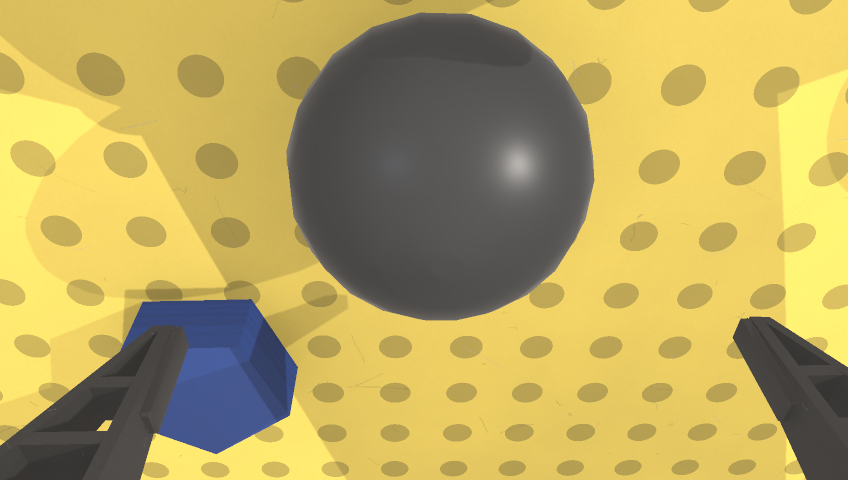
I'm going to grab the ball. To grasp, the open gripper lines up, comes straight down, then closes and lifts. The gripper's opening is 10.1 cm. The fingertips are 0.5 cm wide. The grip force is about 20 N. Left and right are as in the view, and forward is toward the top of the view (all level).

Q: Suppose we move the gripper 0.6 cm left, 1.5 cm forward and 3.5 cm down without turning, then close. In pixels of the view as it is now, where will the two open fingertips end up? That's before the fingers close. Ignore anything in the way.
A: (186, 162) and (663, 158)

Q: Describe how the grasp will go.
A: It's held firmly, and lifts cleanly.
